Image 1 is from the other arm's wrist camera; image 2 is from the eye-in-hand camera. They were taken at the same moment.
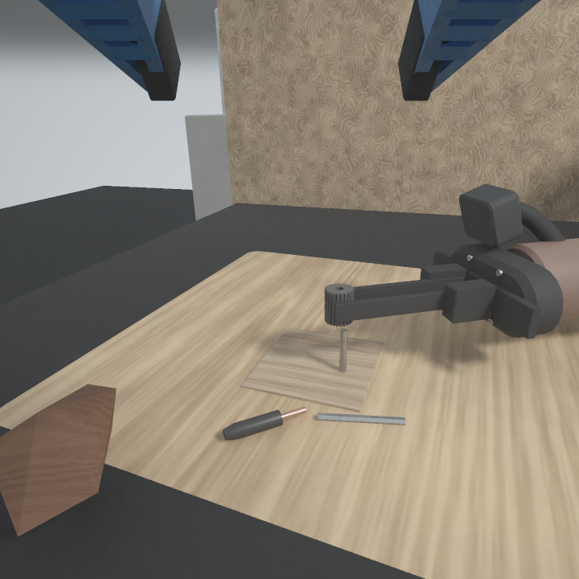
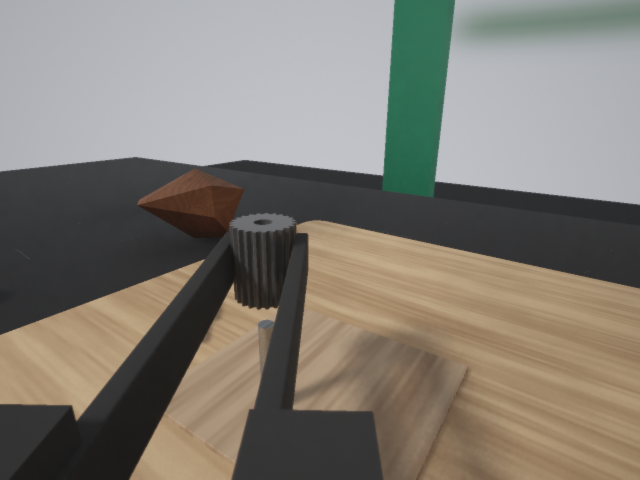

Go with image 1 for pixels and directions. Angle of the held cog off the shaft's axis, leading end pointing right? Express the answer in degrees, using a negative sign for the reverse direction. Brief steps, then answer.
Leading end at (338, 320)
20 mm back along its center line: (339, 293)
If it were straight, that would be at (339, 293)
The difference has a component of 0.0 px right
At about 1.48 px/mm, that's 0.0 / 1.48 = 0.0 mm
Its back end leans asin(0.0 / 20) = 0° that way
=> 0
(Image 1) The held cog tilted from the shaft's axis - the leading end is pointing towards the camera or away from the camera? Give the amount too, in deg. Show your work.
If it were straight, the held cog would be seen about 63° from end-on
It's seen about 63° from end-on
Its back end leans 63 - 63 = 0°
=> 0 deg
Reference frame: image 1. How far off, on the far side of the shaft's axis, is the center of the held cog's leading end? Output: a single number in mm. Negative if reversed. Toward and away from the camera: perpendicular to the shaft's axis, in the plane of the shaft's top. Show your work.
Image 1: leading end at (338, 320), shaft at (343, 330)
Image 2: leading end at (266, 294), shaft at (266, 324)
Let g be the gap along the axis, d the offset away from image 1's camera, and s the offset to the right in image 1
s ≈ -3.9 mm
In image 1 it looks 6.7 mm out along the axis: 0.88 g + 0.47 d = 6.7
In image 2 it looks 0.5 mm across the axis (right is positive): 0.87 d - 0.49 s = 0.5
Solving: g = 8.5 mm, d = -1.6 mm
=> -1.6
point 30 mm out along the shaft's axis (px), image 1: (345, 290)
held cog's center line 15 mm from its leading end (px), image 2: (264, 250)
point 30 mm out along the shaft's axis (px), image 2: (261, 234)
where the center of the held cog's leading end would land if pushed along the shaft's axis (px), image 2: (267, 317)
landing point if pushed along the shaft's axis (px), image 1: (338, 330)
